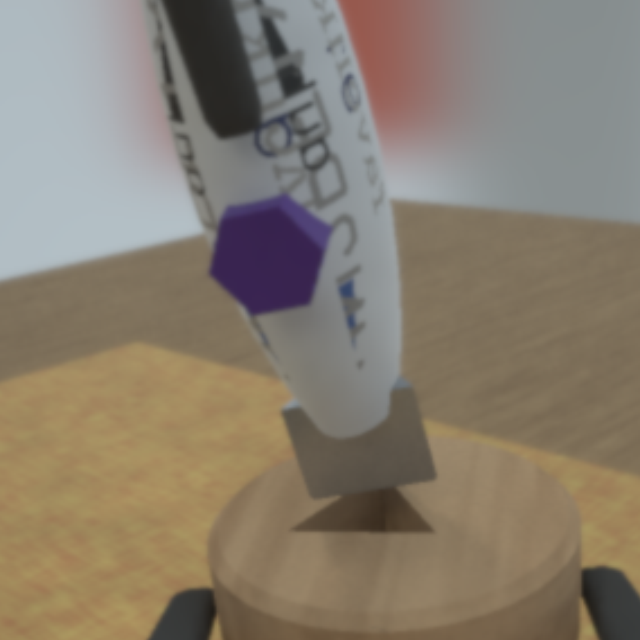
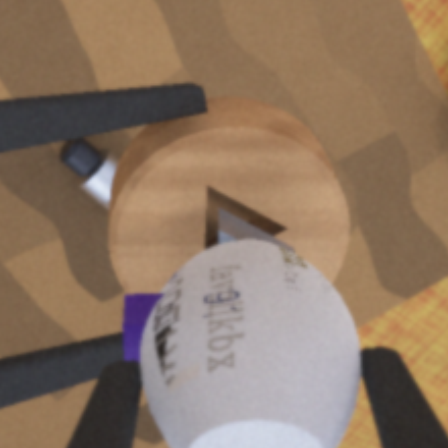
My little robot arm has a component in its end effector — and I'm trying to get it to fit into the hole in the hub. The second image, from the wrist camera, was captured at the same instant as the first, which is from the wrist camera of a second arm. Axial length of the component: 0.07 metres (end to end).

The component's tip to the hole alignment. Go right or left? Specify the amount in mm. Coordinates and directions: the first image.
1.5 mm left
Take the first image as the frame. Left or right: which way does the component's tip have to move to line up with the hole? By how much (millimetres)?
1.5 mm left
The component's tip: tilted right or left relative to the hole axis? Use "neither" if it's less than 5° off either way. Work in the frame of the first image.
right
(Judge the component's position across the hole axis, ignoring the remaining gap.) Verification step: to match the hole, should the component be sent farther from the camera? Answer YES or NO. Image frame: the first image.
NO
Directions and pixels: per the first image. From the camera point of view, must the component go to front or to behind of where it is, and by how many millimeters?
To front, 1.4 mm
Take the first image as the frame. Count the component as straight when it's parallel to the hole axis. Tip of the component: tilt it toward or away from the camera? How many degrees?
Toward, 4°
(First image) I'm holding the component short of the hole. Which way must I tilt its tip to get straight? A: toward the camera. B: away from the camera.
A
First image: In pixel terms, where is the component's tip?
[377, 470]
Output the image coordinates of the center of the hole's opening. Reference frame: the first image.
[368, 510]
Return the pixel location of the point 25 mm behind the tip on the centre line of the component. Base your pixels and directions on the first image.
[320, 279]
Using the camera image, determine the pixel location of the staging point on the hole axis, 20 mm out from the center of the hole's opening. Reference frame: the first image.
[354, 355]
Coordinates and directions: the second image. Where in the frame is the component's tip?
[244, 246]
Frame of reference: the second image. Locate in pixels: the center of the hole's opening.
[233, 228]
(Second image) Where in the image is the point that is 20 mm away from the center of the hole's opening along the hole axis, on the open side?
[245, 286]
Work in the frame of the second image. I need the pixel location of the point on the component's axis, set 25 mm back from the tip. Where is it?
[247, 302]
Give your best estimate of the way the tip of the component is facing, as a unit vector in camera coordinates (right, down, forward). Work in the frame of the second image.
[-0.02, -0.34, 0.94]
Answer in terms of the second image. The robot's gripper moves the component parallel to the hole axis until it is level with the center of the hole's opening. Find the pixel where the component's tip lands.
[241, 234]
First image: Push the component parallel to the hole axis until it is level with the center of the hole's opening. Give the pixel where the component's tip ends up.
[380, 503]
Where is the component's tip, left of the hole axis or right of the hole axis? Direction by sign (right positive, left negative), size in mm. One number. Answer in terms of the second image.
1.3
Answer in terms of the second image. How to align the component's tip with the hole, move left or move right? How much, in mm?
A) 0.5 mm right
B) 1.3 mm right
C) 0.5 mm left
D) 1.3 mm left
D
